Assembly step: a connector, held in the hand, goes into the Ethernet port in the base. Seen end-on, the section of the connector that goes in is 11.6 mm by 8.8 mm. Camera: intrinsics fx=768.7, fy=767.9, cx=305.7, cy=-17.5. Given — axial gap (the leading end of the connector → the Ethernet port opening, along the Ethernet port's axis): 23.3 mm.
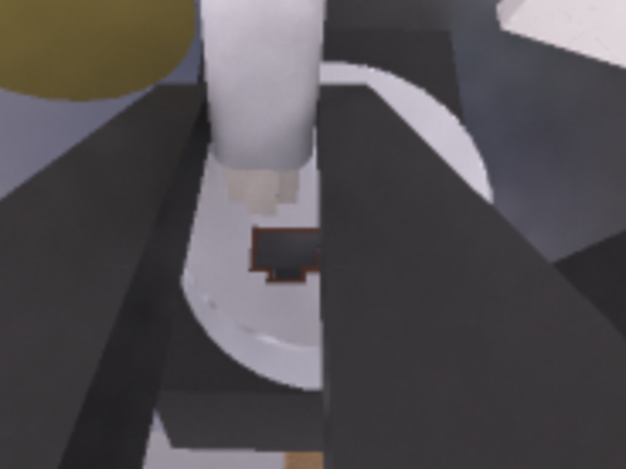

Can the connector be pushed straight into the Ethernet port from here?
No. Swing the connector's tail end 2° to the left, pivoting on its tip. Shift the connector 3.7 mm to the right. Then guide it straight in.
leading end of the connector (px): [263, 186]
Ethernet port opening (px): [287, 249]
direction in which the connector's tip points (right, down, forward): [-0.04, 0.72, 0.69]
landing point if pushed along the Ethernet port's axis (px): [268, 251]
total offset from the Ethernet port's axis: 3.7 mm
